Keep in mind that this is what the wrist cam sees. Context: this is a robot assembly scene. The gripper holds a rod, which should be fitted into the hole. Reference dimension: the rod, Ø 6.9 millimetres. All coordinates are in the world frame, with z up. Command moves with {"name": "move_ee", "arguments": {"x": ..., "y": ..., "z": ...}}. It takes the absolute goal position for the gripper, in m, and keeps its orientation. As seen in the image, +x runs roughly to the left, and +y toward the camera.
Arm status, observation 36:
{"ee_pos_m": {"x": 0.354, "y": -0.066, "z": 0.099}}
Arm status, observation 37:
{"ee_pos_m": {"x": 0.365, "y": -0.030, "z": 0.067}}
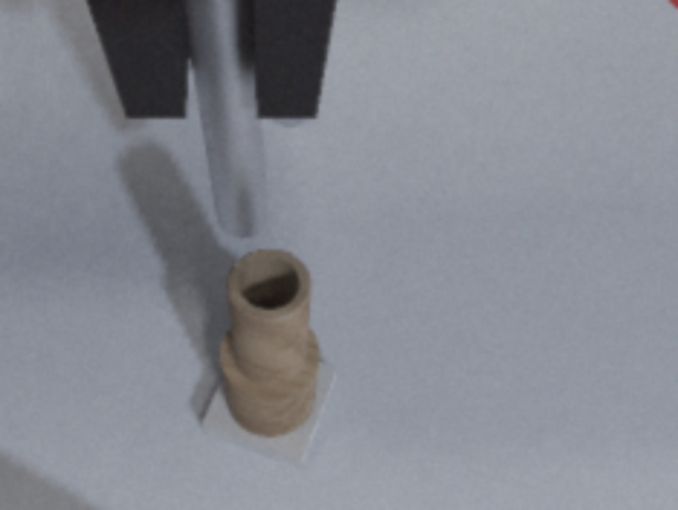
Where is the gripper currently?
{"x": 0.365, "y": -0.030, "z": 0.067}
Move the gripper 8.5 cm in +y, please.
{"name": "move_ee", "arguments": {"x": 0.365, "y": 0.055, "z": 0.067}}
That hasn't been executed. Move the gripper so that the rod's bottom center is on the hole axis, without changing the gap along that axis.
{"name": "move_ee", "arguments": {"x": 0.363, "y": -0.020, "z": 0.067}}
